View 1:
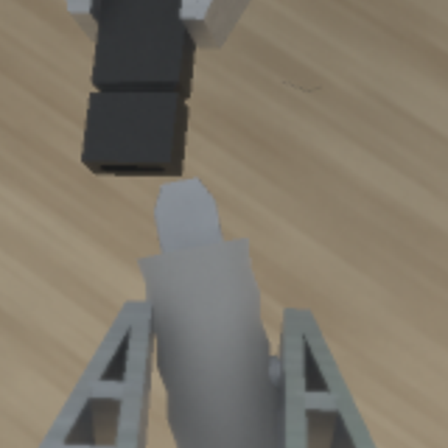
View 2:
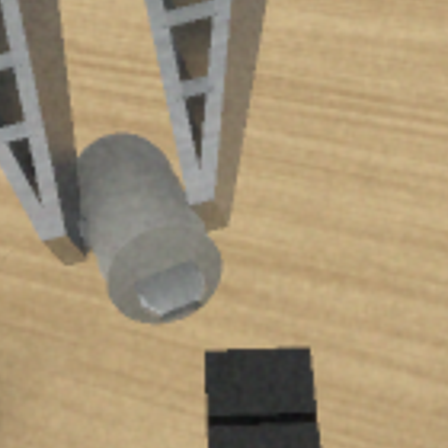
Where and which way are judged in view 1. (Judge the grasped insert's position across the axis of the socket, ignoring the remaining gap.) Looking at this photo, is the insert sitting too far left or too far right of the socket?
It's sitting too far right.
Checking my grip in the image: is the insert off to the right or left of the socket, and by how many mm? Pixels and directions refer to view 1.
Right, 5.4 mm
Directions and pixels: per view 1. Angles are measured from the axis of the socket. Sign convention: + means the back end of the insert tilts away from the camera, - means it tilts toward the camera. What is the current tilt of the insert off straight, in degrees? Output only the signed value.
+11.7
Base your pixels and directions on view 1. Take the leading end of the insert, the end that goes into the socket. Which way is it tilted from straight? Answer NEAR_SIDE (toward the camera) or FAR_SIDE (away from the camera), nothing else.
NEAR_SIDE
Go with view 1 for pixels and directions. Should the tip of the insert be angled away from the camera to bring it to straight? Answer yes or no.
yes
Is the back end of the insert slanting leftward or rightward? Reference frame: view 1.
It slants rightward.
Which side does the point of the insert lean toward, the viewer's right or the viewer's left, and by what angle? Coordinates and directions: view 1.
The viewer's left, 17.3°
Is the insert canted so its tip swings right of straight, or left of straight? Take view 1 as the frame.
Left
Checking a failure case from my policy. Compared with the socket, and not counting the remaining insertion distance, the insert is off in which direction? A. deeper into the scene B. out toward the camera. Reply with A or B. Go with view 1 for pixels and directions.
B
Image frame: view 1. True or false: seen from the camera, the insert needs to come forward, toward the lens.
False
